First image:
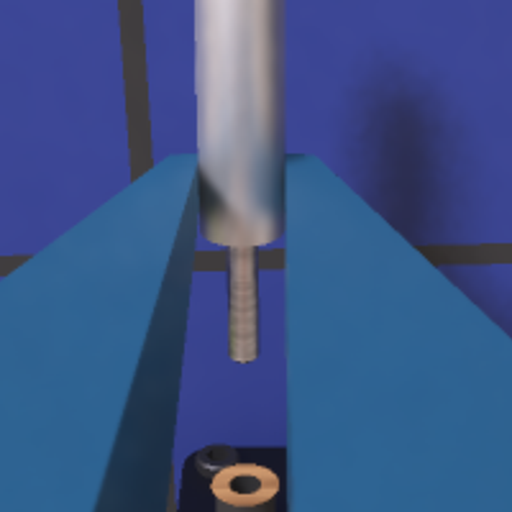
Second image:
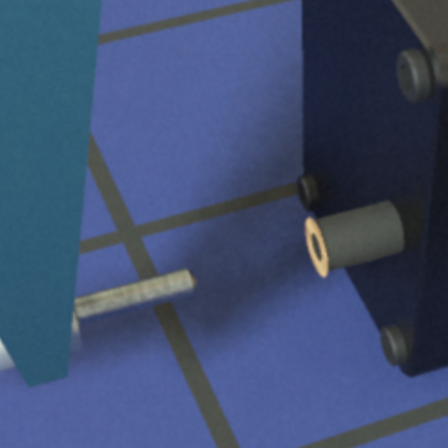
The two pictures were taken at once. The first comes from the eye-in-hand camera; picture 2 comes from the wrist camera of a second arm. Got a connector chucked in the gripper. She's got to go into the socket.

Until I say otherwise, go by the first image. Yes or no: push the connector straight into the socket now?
Yes. It's lined up and straight, so push it straight in.
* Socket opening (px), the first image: (245, 484)
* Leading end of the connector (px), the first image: (243, 357)
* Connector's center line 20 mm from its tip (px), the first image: (242, 213)
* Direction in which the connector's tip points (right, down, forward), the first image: [0.00, 0.94, 0.34]
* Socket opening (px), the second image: (316, 247)
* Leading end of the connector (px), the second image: (193, 280)
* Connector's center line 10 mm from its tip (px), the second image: (126, 298)
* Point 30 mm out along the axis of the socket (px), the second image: (121, 299)
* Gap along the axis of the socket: 19.2 mm
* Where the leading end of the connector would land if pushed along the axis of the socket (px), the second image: (316, 247)
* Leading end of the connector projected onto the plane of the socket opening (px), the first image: (245, 484)
